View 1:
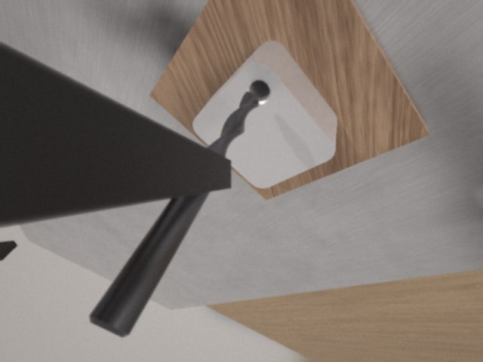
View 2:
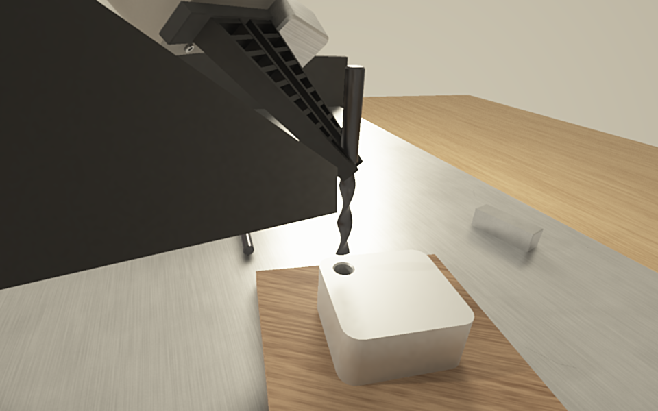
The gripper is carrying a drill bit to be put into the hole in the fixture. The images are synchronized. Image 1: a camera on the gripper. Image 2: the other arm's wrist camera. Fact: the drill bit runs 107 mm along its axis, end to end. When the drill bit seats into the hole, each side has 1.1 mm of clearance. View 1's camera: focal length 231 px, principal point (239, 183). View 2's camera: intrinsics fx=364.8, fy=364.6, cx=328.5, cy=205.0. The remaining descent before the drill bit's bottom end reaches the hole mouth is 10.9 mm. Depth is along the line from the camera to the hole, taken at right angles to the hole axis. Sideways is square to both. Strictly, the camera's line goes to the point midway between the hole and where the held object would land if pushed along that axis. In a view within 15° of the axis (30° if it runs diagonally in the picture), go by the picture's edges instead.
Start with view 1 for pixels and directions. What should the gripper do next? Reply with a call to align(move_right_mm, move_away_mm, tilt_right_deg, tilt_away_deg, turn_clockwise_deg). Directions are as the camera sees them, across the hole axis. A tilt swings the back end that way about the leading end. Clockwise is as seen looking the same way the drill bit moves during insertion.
align(1.1, 1.1, 2, 0, 0)
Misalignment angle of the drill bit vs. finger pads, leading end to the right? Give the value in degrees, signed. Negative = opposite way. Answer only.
+1.2
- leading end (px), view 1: (252, 98)
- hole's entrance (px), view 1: (258, 92)
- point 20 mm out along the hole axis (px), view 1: (248, 110)
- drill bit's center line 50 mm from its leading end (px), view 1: (213, 161)
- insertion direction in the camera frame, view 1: [0.30, -0.71, 0.64]
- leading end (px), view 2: (342, 253)
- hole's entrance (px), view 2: (343, 268)
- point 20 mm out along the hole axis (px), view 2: (346, 241)
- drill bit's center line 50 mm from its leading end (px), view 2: (347, 177)
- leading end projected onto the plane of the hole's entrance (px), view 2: (341, 267)
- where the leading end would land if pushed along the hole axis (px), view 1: (257, 89)
